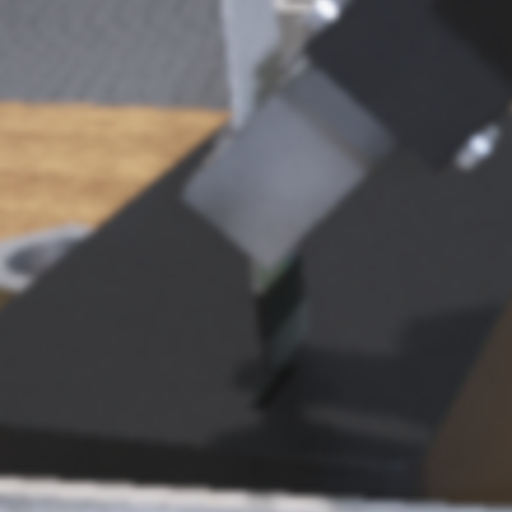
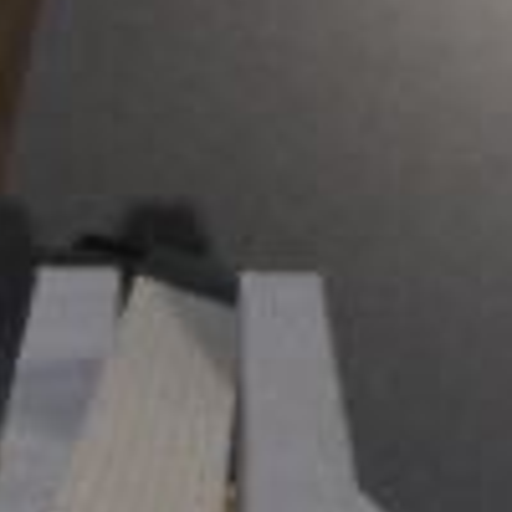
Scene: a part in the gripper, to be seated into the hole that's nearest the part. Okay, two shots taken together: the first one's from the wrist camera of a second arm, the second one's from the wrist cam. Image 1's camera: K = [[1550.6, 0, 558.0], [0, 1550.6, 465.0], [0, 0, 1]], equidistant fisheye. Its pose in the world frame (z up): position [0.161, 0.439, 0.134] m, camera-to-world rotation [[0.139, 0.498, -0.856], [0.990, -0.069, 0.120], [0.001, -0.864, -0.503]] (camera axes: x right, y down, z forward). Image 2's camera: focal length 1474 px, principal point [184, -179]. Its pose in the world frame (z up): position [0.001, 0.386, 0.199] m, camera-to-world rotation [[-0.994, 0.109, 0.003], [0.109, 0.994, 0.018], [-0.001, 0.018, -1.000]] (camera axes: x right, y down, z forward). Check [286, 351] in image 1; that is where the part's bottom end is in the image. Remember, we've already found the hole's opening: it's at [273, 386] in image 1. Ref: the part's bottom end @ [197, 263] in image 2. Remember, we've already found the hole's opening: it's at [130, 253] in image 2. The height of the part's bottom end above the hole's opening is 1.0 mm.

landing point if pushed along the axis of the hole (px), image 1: [287, 359]
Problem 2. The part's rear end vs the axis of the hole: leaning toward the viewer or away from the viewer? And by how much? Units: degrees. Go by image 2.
0.5 degrees toward
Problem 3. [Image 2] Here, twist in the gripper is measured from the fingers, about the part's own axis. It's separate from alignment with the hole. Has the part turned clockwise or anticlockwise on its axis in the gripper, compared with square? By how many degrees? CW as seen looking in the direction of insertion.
16.2 degrees clockwise
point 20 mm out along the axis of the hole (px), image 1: [258, 212]
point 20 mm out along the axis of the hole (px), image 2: [121, 328]
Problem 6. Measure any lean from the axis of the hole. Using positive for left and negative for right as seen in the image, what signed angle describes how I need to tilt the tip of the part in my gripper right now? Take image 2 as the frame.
4.5°
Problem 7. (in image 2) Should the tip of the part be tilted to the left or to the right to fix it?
The tip should be tilted to the left.
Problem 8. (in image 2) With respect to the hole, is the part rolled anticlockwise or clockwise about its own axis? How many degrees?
4.9 degrees clockwise
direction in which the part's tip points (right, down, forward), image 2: [0.08, -0.01, 1.00]
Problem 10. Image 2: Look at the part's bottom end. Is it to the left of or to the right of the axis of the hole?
right
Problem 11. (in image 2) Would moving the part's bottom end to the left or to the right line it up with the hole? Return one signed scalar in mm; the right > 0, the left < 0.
-6
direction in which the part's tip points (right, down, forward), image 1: [0.01, 0.82, 0.57]
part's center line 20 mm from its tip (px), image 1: [268, 187]
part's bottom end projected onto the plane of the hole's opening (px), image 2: [197, 260]
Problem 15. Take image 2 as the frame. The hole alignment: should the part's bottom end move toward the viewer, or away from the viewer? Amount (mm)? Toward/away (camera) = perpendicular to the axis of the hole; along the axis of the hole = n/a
0 mm
